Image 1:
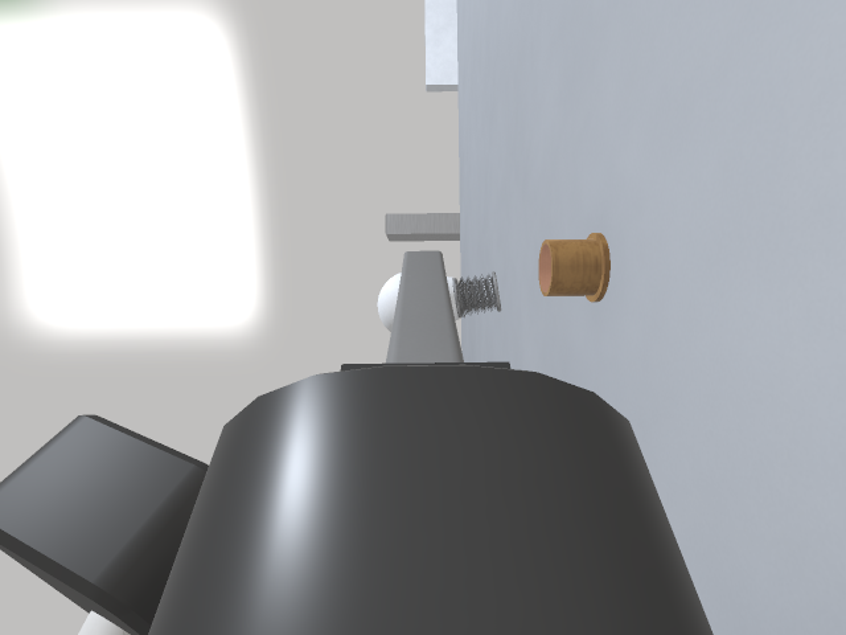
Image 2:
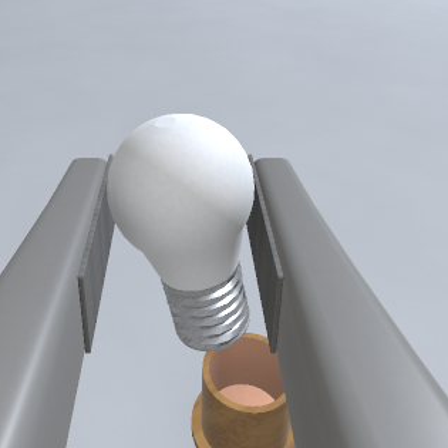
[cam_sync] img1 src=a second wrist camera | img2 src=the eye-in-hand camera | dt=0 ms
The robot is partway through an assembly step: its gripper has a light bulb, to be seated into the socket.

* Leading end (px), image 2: (212, 321)
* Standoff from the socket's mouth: 14.6 mm
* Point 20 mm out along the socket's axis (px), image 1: (482, 269)

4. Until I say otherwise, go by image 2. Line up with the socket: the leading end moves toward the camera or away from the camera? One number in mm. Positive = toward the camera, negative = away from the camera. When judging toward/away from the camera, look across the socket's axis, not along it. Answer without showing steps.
-3.1
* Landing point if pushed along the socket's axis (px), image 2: (210, 379)
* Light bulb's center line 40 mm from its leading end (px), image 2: (165, 124)
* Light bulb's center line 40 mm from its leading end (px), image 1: (380, 310)
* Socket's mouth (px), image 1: (545, 268)

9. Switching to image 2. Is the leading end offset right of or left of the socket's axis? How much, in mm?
Left, 7.1 mm

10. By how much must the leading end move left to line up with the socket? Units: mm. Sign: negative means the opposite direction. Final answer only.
-7.1
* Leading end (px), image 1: (498, 291)
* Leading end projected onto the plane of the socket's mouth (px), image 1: (542, 290)
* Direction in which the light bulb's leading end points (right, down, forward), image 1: [0.98, -0.16, -0.14]

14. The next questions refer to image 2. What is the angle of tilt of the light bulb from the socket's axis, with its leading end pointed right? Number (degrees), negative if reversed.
11

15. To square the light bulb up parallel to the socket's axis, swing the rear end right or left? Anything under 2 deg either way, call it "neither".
Right
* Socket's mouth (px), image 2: (248, 369)

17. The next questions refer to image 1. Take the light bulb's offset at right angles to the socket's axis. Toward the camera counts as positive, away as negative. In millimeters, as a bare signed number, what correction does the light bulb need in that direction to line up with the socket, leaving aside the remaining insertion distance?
2.9

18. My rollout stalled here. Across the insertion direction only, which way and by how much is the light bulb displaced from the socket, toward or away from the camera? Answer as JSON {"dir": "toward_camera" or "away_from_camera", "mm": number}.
{"dir": "away_from_camera", "mm": 2.9}
